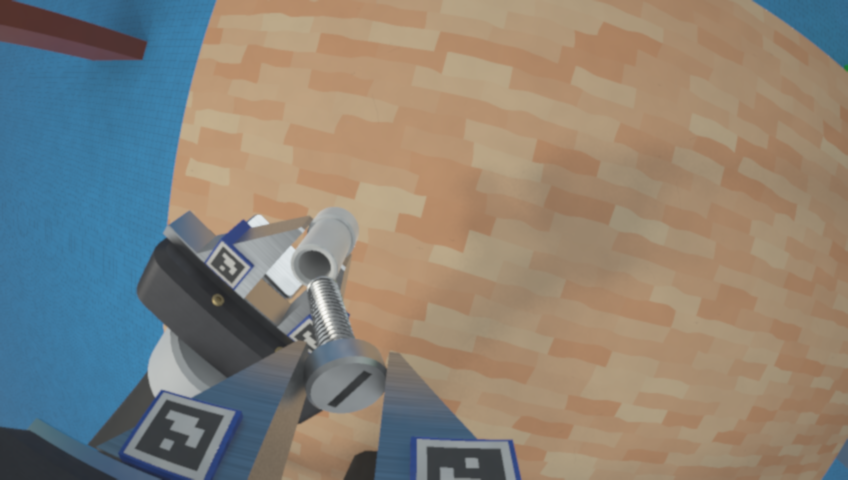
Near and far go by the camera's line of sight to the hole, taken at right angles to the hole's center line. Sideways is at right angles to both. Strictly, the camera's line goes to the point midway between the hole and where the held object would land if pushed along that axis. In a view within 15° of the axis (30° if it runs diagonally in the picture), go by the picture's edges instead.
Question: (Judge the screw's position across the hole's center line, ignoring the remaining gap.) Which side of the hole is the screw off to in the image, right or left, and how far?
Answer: Right, 6 mm
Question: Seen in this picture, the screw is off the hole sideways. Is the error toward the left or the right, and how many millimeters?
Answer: Toward the right, 6 mm
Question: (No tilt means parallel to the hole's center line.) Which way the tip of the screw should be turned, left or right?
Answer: It should be turned to the right.
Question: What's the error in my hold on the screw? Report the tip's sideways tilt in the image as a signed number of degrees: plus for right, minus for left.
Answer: -21°
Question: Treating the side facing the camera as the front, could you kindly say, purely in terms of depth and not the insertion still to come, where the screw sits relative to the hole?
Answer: Behind it
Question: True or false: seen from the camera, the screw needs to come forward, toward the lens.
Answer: True
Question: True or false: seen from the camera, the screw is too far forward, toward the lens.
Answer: False
